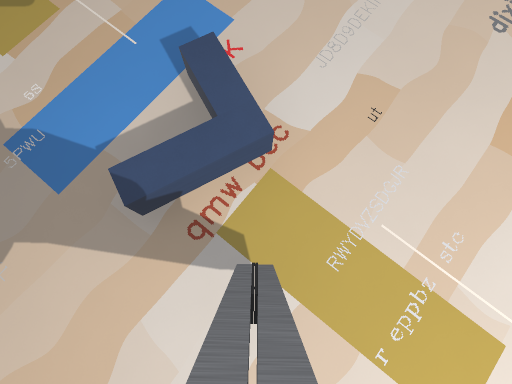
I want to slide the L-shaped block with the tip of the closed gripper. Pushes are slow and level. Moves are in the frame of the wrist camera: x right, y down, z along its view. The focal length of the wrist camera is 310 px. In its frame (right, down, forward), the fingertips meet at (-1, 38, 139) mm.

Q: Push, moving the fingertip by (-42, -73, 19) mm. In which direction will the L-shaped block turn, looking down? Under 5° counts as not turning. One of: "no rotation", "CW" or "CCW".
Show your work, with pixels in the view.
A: The push goes from (254, 275) to (171, 123).
In the view, it goes mostly up.
The center of mass is at (205, 130).
The push's line passes left of the center of mass.
Pushing up, left of the center of mass, turns it clockwise.
Answer: CW
